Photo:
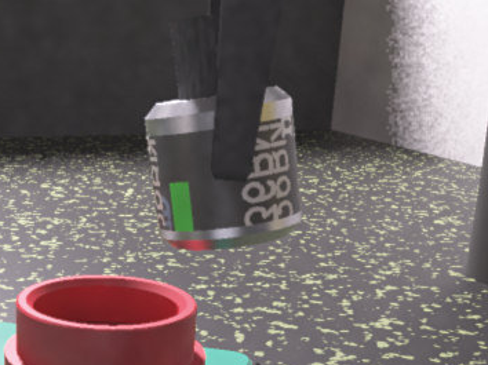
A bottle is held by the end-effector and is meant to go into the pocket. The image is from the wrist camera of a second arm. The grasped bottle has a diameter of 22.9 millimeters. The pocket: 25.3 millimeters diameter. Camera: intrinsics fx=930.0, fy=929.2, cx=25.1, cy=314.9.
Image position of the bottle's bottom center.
(230, 238)
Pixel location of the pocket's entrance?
(105, 299)
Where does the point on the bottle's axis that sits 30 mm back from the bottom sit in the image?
(210, 50)
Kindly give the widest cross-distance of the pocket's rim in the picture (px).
147 px
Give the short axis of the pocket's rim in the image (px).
44 px
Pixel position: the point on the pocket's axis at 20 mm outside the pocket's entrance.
(109, 184)
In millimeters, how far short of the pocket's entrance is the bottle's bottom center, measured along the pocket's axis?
12 mm
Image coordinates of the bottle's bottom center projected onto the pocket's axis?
(108, 231)
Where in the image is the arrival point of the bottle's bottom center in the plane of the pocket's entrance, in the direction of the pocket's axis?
(225, 307)
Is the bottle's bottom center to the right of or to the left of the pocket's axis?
Right
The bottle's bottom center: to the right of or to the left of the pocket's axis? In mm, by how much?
Right, 20 mm
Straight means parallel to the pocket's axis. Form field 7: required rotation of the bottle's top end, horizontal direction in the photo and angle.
Right, 10°
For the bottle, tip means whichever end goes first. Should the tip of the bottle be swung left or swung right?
It should be swung left.
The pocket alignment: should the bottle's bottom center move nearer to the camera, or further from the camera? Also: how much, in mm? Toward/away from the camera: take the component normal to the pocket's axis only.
Further, 1 mm
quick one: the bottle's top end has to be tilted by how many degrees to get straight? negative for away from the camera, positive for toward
+5°
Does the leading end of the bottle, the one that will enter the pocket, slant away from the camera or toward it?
toward
